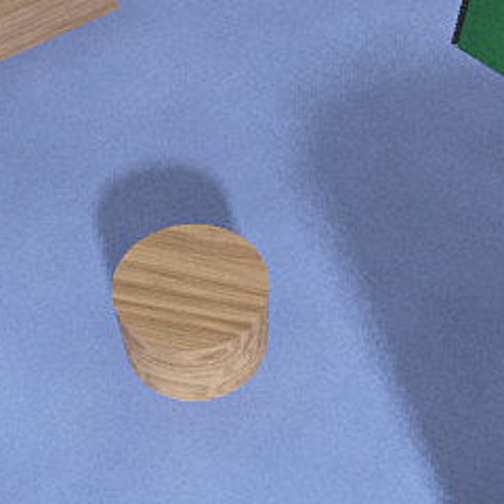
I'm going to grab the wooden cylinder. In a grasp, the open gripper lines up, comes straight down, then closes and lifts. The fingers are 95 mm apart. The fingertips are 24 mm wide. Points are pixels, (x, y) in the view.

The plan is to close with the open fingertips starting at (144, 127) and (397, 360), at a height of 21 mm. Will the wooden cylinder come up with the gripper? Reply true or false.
false
